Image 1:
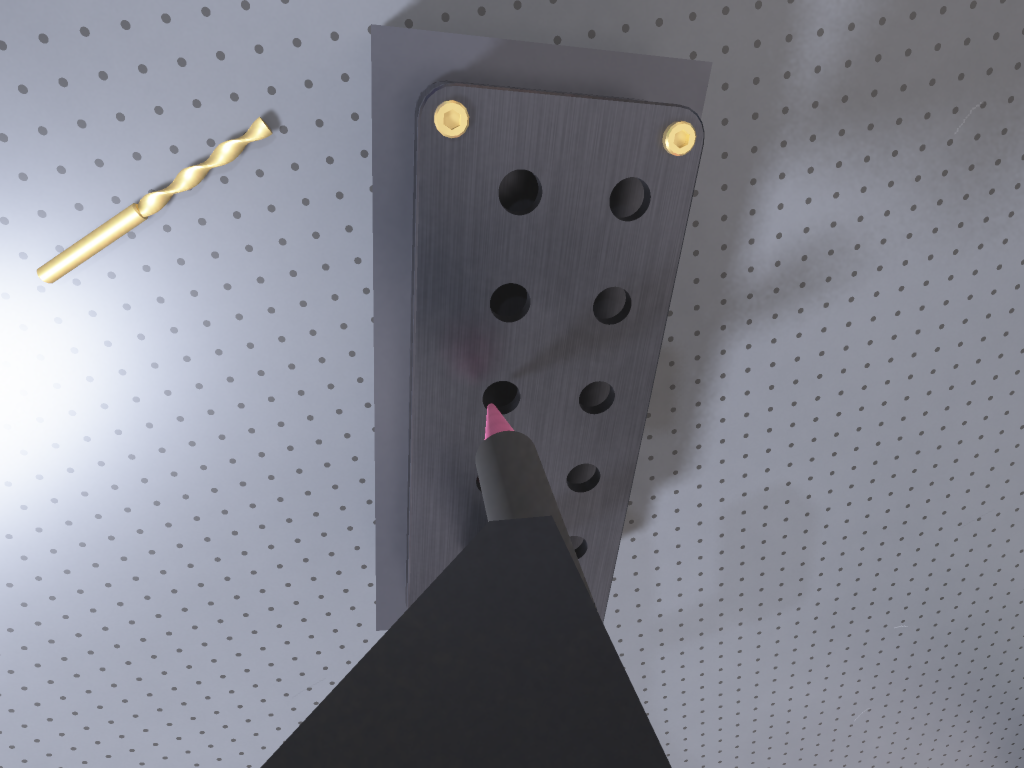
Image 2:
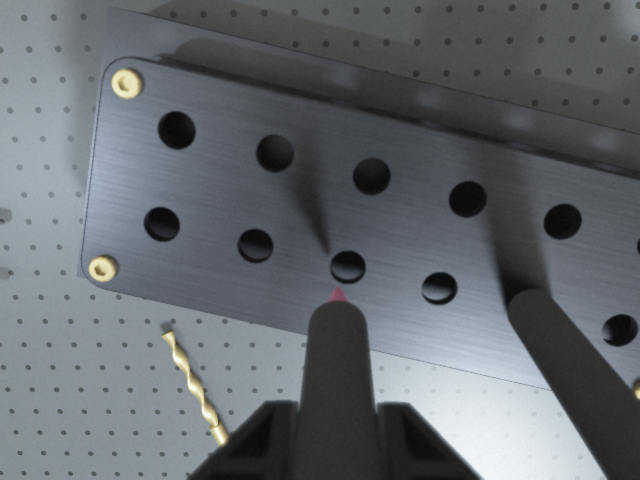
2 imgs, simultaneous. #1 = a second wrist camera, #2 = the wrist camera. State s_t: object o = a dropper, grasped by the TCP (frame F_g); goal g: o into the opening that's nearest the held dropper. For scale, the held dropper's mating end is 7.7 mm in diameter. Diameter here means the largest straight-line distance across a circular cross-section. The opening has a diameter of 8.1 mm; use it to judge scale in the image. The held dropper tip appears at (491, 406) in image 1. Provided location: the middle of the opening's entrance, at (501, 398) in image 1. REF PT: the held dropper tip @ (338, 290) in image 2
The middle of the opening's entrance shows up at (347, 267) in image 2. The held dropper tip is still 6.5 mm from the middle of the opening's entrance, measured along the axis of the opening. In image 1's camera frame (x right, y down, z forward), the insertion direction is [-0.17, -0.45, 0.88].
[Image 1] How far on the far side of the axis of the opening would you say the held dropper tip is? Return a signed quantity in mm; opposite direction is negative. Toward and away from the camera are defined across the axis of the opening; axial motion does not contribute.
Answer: -2.4
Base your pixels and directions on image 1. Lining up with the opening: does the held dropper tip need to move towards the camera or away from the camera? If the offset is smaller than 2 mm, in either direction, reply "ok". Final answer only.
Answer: Away
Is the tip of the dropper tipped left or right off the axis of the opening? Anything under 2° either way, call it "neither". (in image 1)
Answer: neither
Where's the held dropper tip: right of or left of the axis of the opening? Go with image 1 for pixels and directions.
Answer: Left
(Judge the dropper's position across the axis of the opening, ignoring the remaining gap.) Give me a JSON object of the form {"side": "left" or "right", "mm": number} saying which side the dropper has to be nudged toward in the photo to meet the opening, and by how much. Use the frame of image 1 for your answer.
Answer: {"side": "right", "mm": 2.6}
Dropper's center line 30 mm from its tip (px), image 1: (518, 499)
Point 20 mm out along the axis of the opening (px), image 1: (518, 449)
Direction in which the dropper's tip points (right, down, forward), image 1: [-0.17, -0.45, 0.88]
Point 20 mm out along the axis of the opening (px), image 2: (348, 303)
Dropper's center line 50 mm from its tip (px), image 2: (337, 431)
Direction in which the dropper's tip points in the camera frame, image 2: [0.03, -0.29, 0.96]
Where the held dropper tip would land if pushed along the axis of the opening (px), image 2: (338, 279)
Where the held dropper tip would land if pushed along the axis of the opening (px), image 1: (486, 392)
